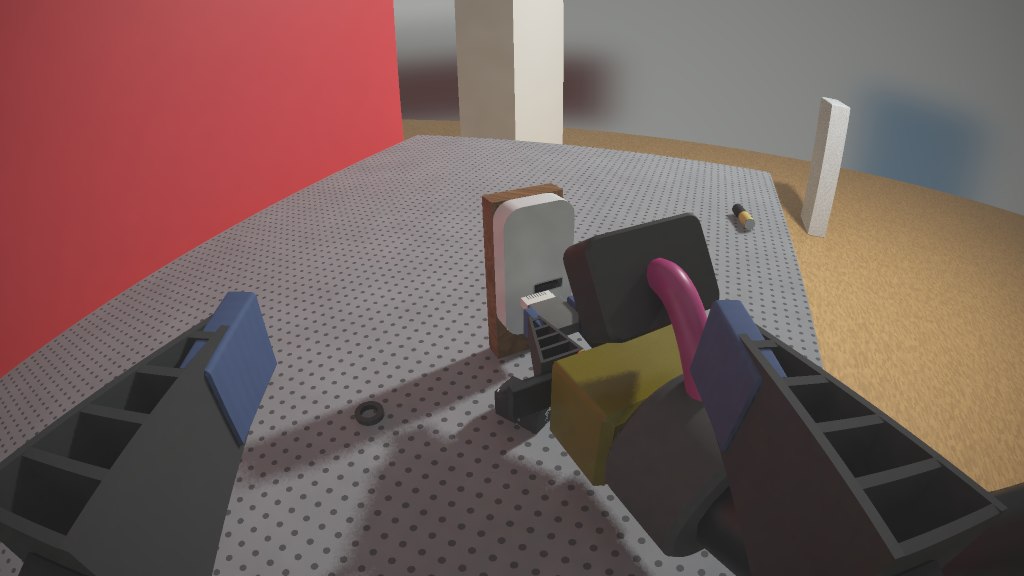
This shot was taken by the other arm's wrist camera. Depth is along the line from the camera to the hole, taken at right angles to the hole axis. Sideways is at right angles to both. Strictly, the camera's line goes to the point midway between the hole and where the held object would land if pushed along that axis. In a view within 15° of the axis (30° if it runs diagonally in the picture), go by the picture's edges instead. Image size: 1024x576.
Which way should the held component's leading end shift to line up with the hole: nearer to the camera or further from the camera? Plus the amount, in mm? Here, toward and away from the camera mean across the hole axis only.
further, 10 mm
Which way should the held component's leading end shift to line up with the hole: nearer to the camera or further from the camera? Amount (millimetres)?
further, 10 mm
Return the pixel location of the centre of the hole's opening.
(548, 285)
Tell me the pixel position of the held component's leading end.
(534, 297)
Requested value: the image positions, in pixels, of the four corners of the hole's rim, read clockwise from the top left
(534, 285), (561, 277), (561, 286), (534, 293)
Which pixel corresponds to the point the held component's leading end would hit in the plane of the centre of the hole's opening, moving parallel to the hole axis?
(527, 291)
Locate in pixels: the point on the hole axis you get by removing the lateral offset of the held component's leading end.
(555, 292)
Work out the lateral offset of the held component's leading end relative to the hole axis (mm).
15 mm
